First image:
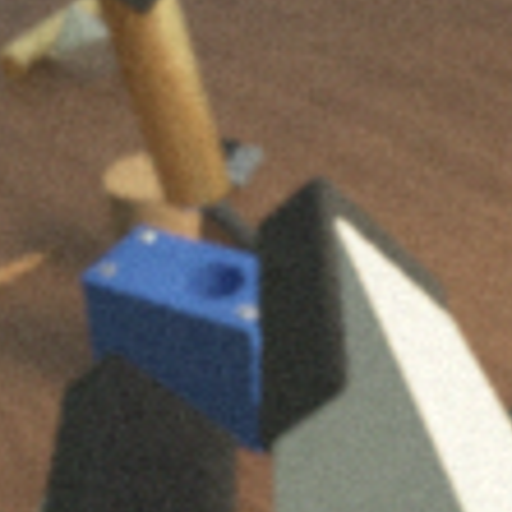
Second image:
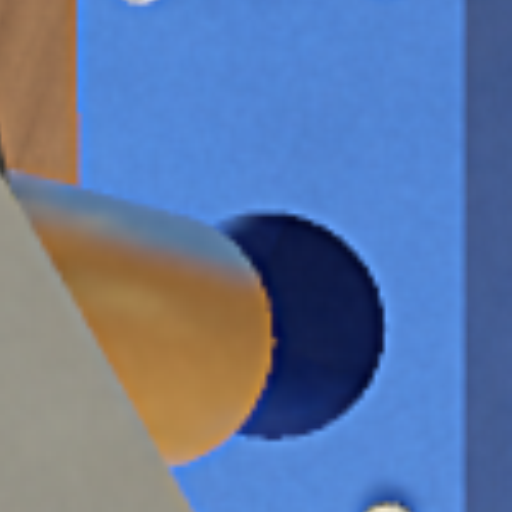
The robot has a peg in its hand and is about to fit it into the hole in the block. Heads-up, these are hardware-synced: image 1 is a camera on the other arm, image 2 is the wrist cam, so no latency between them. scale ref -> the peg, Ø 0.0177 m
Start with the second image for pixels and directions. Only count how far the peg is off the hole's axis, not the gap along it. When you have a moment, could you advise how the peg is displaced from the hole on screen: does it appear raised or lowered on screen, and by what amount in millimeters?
Raised, 1.8 mm
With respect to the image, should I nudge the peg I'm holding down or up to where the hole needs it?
down
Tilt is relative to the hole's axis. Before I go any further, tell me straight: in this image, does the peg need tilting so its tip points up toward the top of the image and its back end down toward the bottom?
Yes
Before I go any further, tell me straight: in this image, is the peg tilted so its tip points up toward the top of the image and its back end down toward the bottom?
No
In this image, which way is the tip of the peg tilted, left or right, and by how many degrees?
Right, 7 degrees
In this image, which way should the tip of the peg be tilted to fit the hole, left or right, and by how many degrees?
Left, 7 degrees
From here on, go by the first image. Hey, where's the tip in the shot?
(199, 196)
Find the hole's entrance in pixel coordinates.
(213, 280)
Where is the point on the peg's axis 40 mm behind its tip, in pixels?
(155, 58)
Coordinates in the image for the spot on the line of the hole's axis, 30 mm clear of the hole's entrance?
(207, 183)
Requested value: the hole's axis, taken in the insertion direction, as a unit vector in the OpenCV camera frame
[0.02, 0.77, 0.64]
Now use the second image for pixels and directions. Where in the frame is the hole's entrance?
(267, 326)
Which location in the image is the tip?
(158, 341)
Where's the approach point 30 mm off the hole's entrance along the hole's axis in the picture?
(159, 374)
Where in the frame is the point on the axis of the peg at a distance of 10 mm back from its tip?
(97, 332)
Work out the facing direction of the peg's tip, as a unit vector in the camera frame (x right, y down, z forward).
[0.58, 0.07, 0.81]
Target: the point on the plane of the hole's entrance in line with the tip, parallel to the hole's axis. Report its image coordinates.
(251, 302)
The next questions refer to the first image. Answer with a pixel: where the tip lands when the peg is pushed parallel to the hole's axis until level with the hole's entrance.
(205, 280)
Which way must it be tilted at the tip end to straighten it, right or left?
left
